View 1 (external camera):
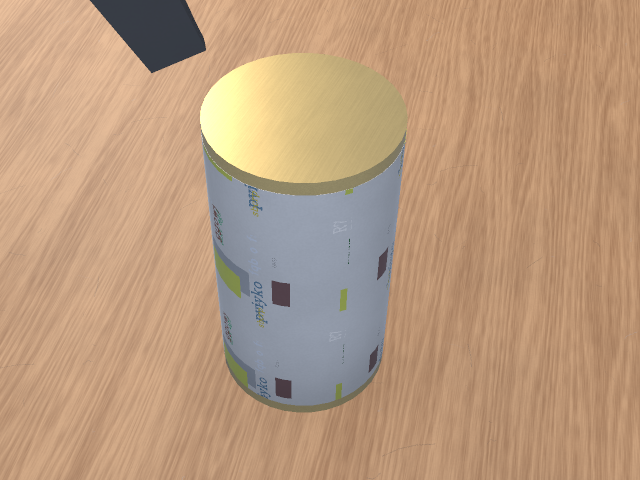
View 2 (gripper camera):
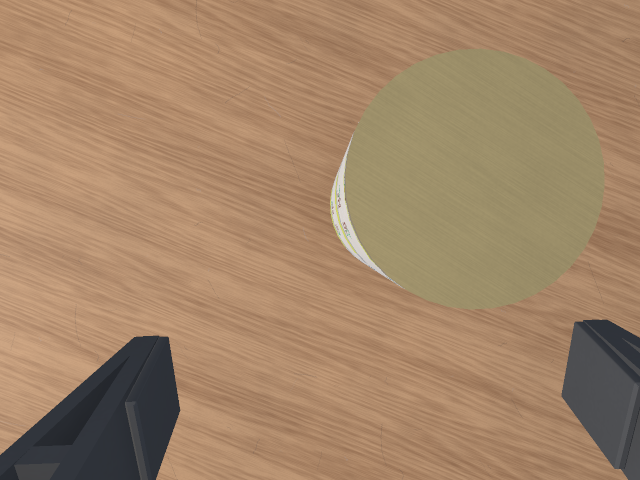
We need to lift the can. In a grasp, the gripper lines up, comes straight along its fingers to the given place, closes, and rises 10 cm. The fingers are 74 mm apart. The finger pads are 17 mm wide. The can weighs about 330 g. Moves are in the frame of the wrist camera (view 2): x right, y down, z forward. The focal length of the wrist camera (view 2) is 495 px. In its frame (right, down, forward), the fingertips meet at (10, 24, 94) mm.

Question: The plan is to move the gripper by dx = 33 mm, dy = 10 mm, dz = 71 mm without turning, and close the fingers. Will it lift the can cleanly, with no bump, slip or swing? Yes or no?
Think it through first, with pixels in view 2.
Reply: Open fingertips: (338, 346) and (560, 338)
Their height above the table: 84 mm
Way in: clear.
Between the pads: nothing. They close 10 mm to the side of it.
Answer: No
